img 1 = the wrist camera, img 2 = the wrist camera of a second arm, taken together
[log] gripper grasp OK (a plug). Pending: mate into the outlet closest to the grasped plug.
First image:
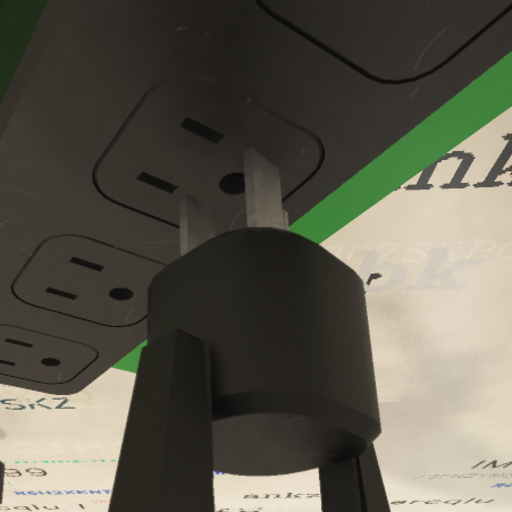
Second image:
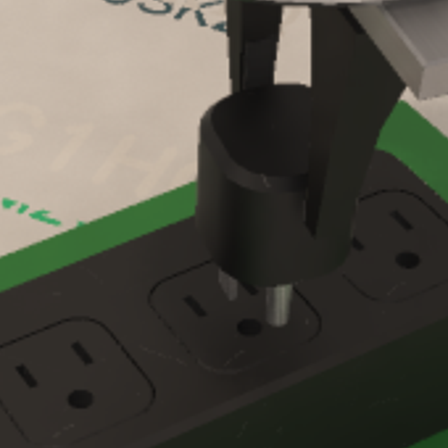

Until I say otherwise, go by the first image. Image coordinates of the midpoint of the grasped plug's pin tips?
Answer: (249, 197)

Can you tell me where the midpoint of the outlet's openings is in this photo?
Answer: (205, 170)

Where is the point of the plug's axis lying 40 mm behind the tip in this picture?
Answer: (263, 441)

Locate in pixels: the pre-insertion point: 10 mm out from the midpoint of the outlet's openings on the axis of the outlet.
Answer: (207, 223)

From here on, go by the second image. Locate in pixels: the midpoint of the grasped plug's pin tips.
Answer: (265, 300)

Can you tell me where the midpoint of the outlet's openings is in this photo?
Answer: (234, 310)

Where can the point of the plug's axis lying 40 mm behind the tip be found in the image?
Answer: (281, 133)

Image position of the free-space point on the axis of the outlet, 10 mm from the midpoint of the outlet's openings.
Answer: (237, 273)

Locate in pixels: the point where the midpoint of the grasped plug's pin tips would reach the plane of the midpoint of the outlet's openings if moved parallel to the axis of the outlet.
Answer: (263, 320)

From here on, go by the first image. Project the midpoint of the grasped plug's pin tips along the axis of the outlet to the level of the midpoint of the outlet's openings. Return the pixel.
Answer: (247, 169)

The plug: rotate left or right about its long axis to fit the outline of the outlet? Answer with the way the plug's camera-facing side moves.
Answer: left

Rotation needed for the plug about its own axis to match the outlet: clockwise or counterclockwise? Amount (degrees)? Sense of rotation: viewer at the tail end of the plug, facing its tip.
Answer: counterclockwise, 12 degrees

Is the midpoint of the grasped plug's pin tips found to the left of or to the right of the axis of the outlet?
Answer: right

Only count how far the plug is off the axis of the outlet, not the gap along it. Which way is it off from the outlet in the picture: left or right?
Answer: Right
